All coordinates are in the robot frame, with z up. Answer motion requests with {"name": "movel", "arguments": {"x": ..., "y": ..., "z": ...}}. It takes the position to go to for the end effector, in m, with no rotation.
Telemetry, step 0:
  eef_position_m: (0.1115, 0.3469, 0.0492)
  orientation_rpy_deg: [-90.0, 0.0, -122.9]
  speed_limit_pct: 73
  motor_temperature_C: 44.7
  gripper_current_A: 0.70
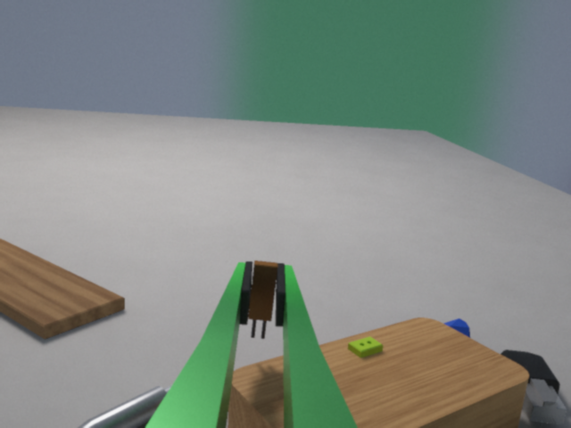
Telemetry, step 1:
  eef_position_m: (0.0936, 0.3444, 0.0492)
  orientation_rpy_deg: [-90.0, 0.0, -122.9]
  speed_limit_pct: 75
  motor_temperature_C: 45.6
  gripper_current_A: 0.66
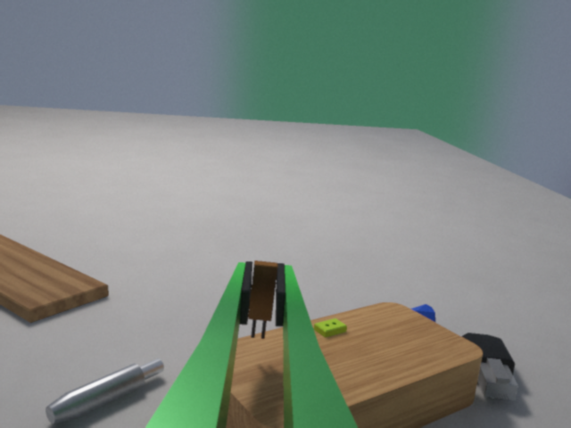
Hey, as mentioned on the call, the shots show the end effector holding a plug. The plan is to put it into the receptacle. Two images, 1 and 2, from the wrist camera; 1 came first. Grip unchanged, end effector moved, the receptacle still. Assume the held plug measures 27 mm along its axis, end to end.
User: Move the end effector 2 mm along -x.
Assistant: {"name": "movel", "arguments": {"x": 0.0916, "y": 0.3444, "z": 0.0492}}

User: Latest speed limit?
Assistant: 75%
